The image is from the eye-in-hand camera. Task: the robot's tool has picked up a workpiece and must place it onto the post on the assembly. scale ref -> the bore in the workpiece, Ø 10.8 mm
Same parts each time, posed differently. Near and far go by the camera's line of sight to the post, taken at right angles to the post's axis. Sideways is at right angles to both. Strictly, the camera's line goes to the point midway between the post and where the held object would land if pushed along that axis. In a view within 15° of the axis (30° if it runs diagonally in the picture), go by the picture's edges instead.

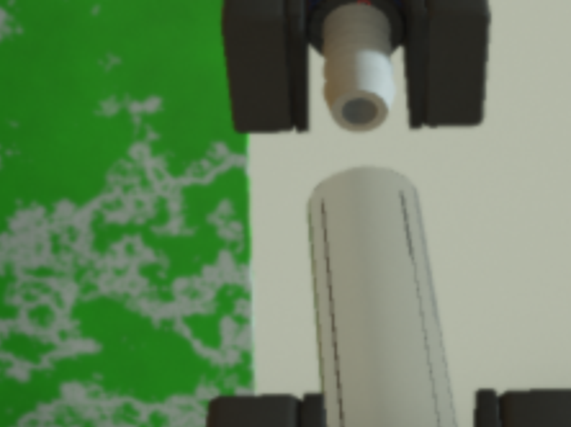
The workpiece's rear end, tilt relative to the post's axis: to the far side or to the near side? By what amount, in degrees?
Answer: 0°
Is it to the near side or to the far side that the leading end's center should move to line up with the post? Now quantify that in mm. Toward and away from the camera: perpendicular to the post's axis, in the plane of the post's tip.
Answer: far side, 1.4 mm
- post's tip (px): (359, 111)

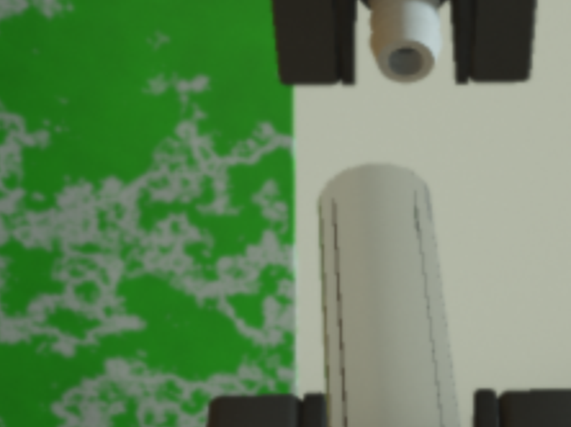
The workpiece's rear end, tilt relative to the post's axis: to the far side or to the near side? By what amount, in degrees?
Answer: 0°
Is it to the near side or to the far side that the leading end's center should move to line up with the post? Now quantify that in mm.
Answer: near side, 3.9 mm
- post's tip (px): (405, 61)

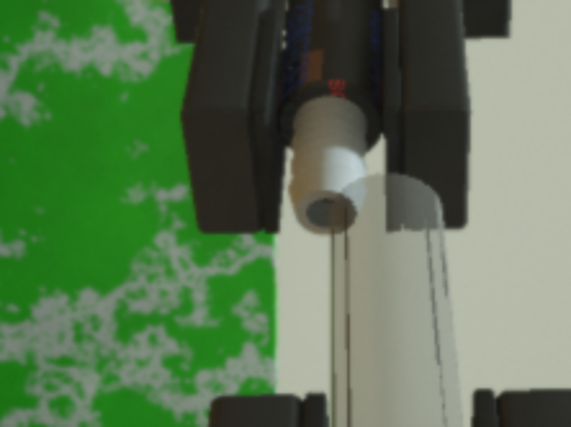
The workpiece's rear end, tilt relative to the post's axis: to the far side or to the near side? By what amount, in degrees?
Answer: far side, 1°
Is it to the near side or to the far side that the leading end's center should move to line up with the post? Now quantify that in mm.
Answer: far side, 0.6 mm
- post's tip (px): (326, 213)

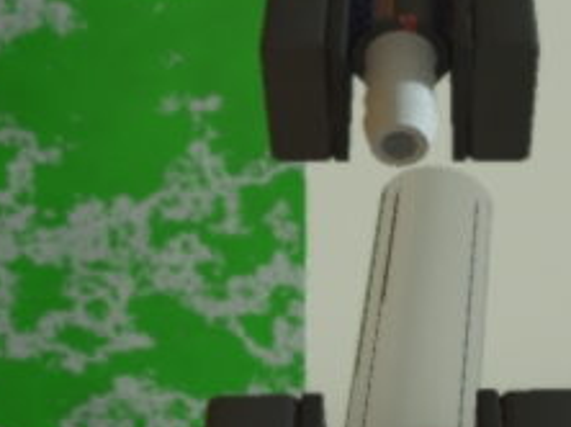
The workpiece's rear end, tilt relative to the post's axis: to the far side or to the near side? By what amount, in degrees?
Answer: near side, 1°
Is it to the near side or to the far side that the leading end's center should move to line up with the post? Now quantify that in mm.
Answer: far side, 0.1 mm
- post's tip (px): (399, 145)

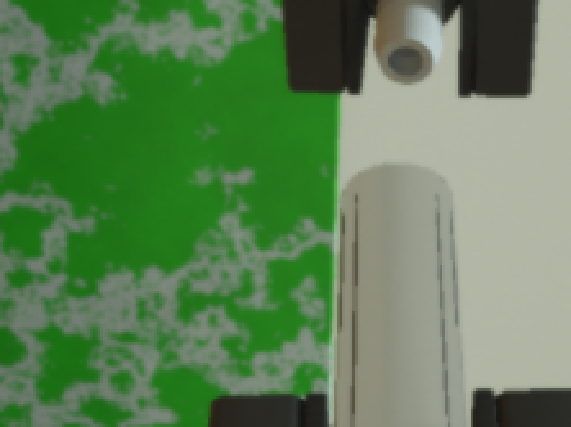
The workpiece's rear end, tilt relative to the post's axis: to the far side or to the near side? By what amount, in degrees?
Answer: far side, 6°
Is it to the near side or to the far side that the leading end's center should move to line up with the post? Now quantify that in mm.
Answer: near side, 2.9 mm
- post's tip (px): (406, 61)

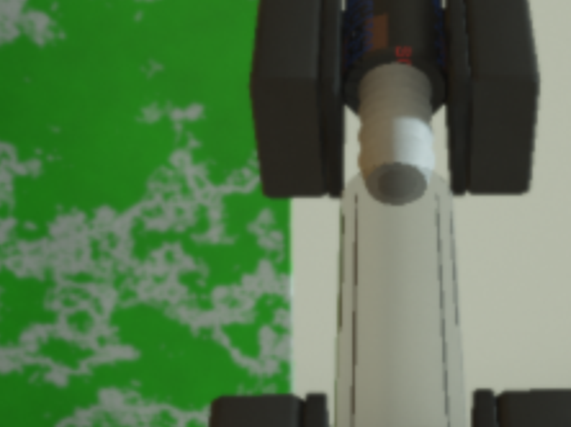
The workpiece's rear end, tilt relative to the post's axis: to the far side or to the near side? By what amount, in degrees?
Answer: 0°
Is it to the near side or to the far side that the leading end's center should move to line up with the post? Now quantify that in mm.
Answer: 0.0 mm
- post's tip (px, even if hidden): (396, 184)

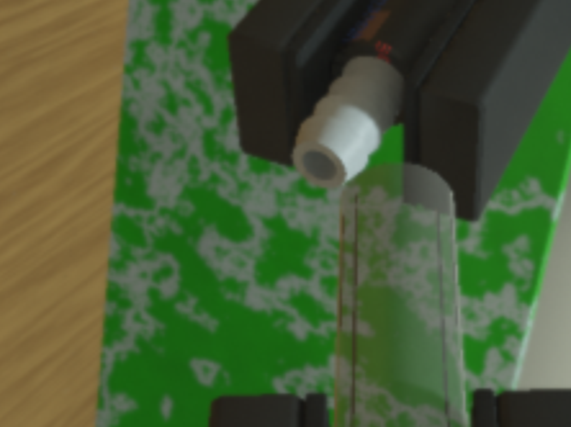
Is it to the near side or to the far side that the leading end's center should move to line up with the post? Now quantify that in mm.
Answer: far side, 6.2 mm
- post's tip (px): (319, 165)

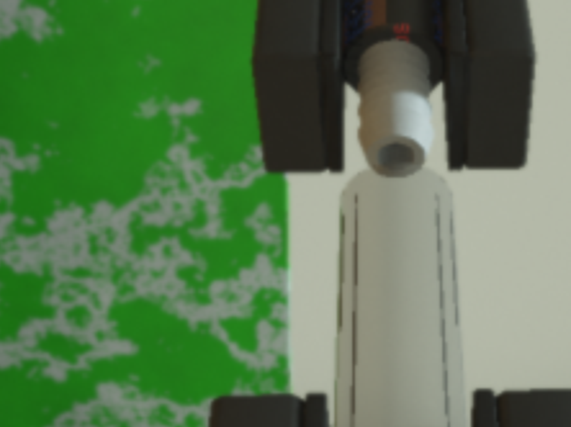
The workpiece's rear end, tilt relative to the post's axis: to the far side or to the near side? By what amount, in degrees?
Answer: 0°
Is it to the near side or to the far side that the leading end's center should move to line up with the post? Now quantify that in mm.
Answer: far side, 0.2 mm
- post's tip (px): (395, 156)
